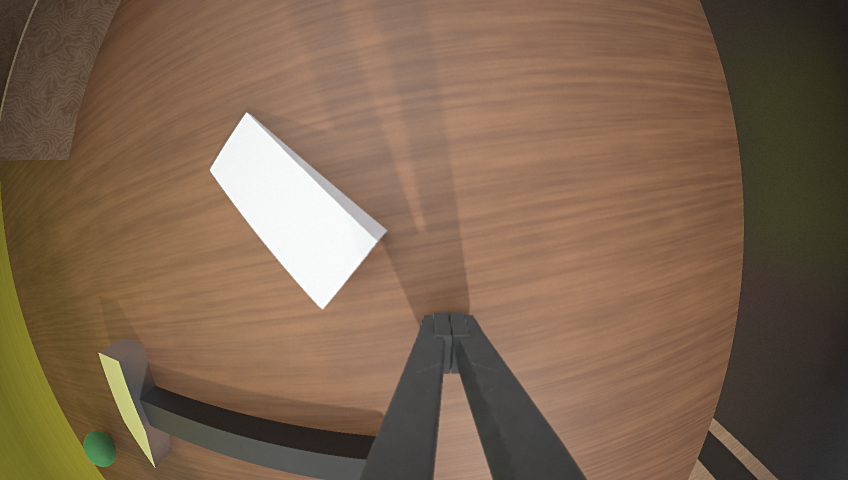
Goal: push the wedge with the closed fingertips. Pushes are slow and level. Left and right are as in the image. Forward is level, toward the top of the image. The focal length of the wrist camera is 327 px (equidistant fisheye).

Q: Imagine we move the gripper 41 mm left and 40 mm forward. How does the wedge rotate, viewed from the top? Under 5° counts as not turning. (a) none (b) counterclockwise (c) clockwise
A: a

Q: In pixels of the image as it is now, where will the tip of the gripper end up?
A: (357, 245)

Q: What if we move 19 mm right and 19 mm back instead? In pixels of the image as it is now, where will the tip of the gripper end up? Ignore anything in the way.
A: (485, 364)

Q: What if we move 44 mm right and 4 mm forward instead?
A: (538, 319)
